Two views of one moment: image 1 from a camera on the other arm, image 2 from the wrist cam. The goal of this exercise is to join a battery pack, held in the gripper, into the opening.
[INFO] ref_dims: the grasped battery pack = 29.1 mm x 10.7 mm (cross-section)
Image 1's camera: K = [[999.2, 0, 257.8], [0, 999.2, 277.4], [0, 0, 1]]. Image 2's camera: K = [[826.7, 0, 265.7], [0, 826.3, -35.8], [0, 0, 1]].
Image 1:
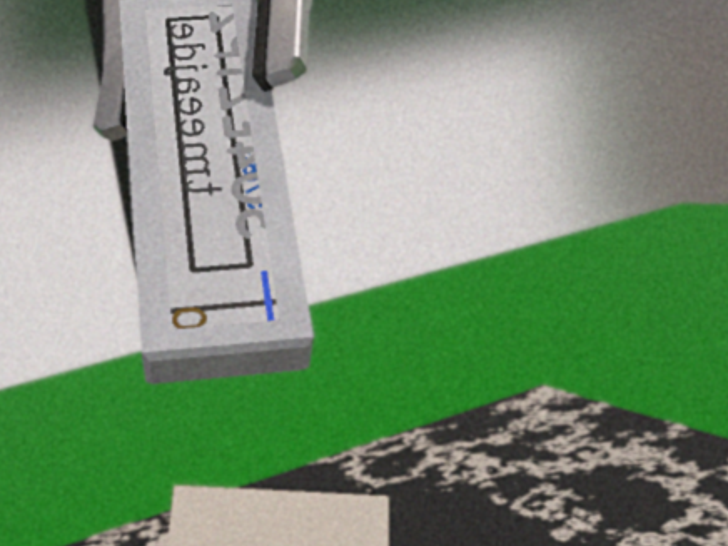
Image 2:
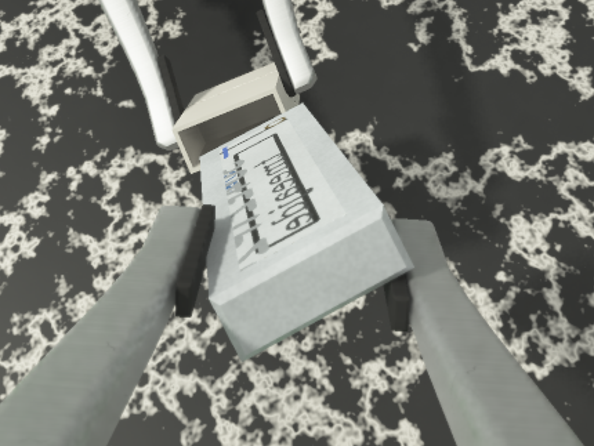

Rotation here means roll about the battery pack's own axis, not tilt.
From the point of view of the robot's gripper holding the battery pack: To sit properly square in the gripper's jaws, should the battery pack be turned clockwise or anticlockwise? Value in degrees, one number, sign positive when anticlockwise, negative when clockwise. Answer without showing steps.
-29
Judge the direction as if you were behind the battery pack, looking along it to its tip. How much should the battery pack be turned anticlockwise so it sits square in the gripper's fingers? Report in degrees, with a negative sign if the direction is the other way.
-29
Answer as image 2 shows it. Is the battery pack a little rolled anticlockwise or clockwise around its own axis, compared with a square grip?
anticlockwise
